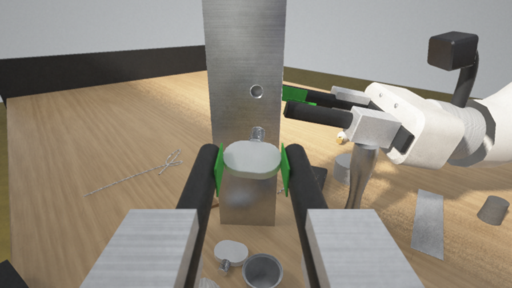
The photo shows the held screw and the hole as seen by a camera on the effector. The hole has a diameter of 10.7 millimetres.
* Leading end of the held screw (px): [258, 131]
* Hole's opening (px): [256, 91]
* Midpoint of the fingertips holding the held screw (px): [252, 155]
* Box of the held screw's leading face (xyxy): [251, 126, 264, 136]
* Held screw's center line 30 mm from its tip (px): [250, 166]
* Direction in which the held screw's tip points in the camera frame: [0.17, -0.72, 0.68]
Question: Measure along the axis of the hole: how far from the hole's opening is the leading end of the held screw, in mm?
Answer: Unclear when looking along the axis: probably 41 to 65 mm. A side view would settle it.
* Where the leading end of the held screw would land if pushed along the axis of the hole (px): [260, 104]
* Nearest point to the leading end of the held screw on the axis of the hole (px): [252, 115]
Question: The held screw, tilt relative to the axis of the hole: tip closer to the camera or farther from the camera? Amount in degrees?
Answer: Closer, 21 degrees
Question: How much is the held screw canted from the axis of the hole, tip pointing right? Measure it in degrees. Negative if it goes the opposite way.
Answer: 4
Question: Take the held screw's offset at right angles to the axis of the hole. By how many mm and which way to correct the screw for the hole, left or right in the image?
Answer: 4.7 mm left
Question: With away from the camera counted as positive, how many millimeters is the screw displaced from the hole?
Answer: 11.2 mm
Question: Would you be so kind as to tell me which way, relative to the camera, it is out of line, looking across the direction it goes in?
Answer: Away from the camera
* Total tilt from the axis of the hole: 21 degrees
